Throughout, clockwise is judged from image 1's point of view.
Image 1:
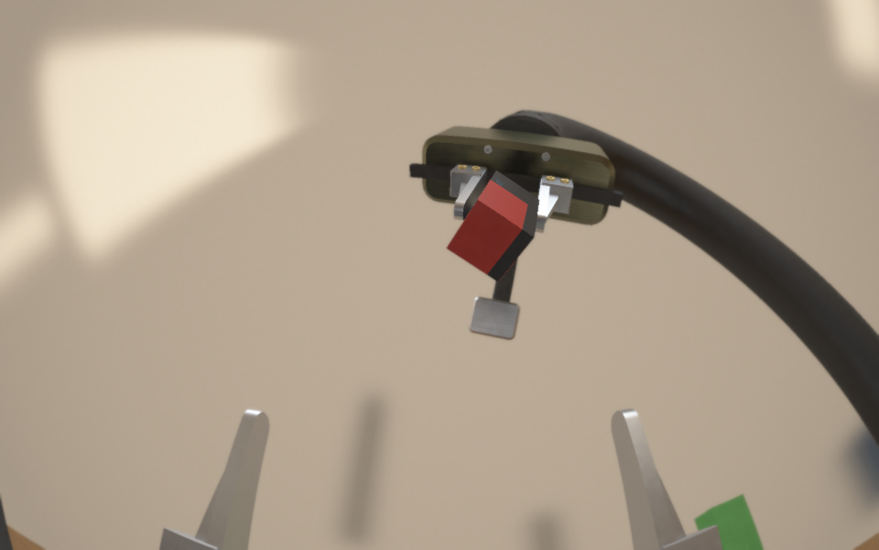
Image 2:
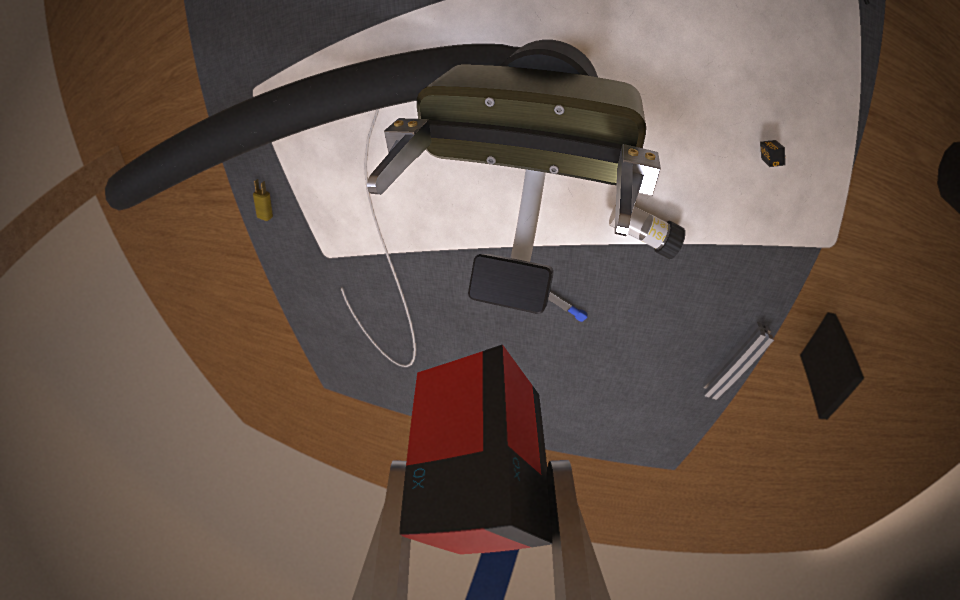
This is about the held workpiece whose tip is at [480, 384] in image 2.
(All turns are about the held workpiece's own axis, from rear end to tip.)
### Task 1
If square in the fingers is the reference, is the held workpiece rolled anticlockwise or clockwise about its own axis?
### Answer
Clockwise

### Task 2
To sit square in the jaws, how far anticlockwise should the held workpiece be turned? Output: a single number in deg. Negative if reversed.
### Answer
27.4

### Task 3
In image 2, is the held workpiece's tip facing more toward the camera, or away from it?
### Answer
Away
